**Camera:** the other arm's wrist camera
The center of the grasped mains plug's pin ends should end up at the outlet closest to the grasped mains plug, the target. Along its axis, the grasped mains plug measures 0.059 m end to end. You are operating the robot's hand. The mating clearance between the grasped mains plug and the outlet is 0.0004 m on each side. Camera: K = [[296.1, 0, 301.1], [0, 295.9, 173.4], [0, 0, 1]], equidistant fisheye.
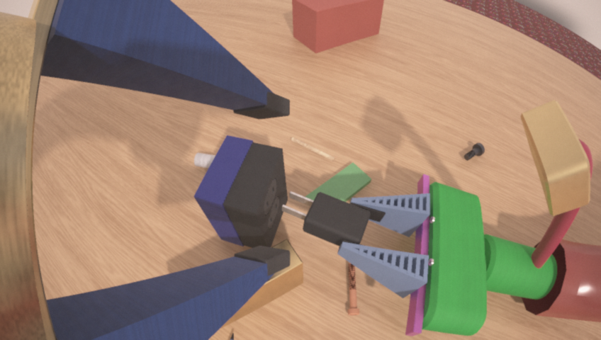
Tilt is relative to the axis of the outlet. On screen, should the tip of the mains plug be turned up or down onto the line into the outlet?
down
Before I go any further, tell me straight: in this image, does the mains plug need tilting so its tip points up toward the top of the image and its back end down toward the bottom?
No
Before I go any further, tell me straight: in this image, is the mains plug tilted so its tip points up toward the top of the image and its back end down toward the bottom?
Yes
